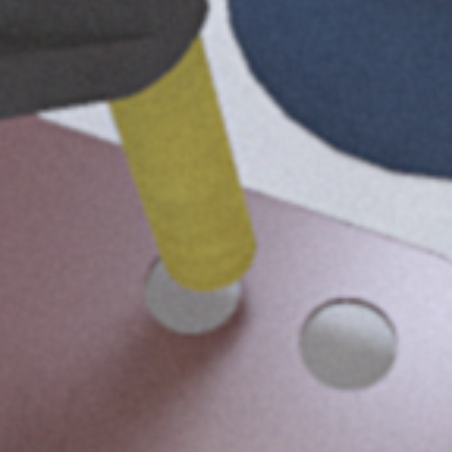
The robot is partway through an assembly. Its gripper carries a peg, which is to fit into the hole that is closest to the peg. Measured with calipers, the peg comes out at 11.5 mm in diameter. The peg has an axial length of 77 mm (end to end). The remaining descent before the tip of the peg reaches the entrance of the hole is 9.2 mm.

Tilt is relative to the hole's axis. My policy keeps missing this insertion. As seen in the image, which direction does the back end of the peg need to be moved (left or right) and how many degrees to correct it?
Right, 6 degrees
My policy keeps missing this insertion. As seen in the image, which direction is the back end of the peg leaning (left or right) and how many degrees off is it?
Left, 6 degrees
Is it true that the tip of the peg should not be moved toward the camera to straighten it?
Yes
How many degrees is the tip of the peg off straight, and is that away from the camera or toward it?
6°, toward the camera
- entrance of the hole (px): (192, 287)
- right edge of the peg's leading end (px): (256, 241)
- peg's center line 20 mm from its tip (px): (180, 157)
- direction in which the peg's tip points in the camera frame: [0.16, 0.62, 0.77]
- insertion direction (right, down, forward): [0.04, 0.54, 0.84]
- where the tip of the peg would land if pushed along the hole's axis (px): (211, 280)
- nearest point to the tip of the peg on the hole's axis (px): (188, 256)
